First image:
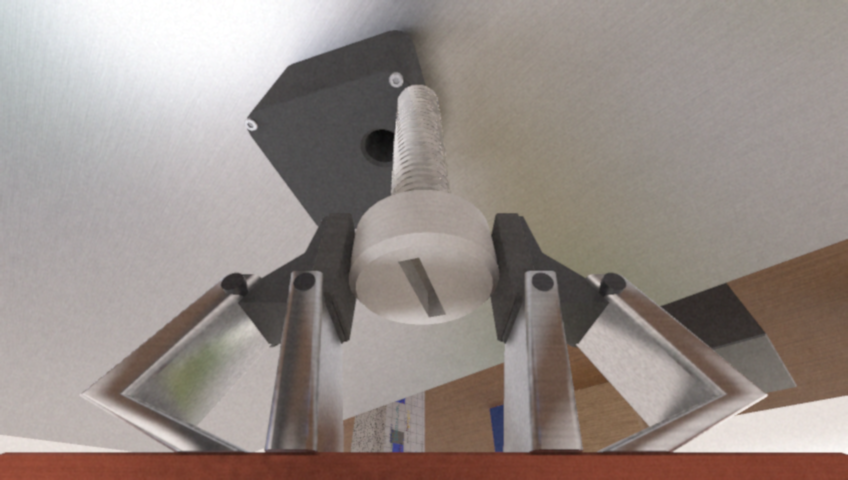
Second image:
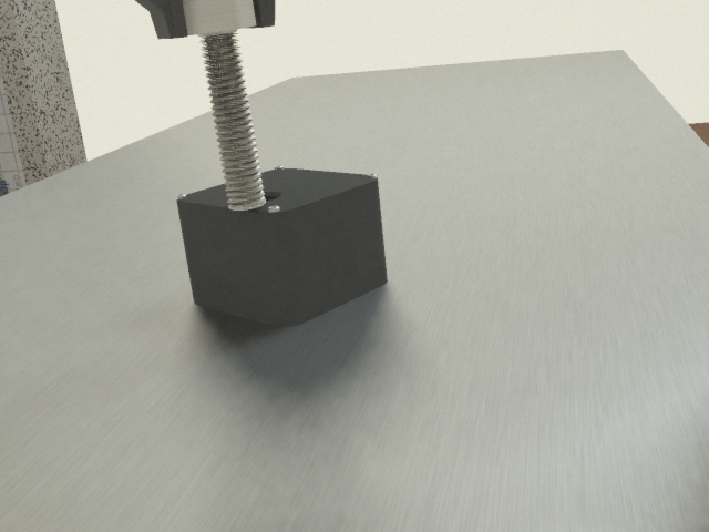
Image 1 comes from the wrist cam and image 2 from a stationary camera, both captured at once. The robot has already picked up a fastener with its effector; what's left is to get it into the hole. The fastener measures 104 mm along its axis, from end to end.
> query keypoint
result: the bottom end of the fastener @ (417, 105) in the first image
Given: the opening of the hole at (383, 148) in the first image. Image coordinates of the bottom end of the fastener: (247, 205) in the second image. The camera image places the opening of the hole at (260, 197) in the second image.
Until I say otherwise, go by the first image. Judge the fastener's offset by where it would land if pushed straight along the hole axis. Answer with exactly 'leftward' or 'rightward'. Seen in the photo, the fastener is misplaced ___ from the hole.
rightward

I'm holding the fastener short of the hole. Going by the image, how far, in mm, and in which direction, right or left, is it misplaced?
15.0 mm, right

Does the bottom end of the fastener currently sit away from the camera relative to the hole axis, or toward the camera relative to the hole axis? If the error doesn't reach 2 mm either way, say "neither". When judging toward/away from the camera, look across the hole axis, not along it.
toward

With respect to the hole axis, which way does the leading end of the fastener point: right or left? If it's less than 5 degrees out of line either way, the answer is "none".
none
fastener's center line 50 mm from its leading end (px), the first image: (420, 165)
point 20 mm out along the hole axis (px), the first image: (379, 170)
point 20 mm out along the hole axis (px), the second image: (255, 161)
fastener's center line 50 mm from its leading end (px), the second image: (230, 108)
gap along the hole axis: 3.1 mm
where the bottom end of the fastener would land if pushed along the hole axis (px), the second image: (248, 211)
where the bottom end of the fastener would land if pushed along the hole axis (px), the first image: (418, 102)
